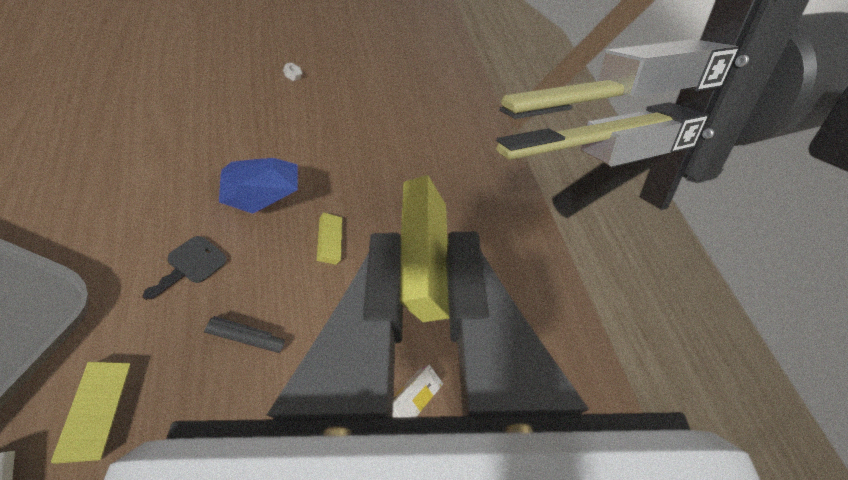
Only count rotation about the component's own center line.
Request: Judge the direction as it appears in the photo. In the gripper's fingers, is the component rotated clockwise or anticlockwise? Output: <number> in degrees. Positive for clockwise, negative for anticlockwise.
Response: -23
